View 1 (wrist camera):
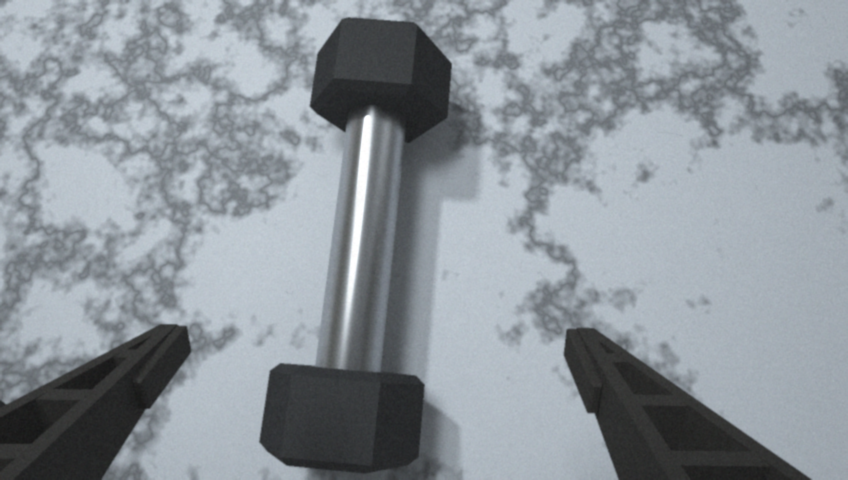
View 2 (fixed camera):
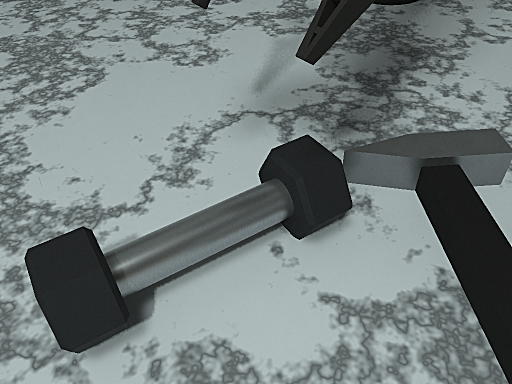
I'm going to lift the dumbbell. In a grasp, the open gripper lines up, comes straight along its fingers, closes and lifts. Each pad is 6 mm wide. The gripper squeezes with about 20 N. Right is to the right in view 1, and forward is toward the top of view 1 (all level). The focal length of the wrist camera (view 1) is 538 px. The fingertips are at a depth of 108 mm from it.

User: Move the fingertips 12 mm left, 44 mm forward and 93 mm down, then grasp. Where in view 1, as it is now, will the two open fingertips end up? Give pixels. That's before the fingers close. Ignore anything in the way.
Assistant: [273, 234] and [466, 236]

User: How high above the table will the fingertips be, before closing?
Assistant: 25 mm

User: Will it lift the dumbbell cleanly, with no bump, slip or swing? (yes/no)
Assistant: yes

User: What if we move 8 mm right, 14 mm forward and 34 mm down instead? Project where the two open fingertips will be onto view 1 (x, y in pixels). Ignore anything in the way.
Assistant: [280, 293] and [560, 295]

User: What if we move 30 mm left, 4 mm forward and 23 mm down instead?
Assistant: [107, 325] and [414, 328]

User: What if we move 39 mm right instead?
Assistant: [382, 337] and [757, 341]

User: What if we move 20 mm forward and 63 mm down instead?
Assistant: [279, 285] and [511, 287]

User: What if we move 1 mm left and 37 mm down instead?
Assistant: [244, 345] and [524, 347]

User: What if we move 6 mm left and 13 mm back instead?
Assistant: [151, 406] and [536, 409]

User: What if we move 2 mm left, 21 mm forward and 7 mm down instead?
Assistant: [205, 243] and [541, 245]
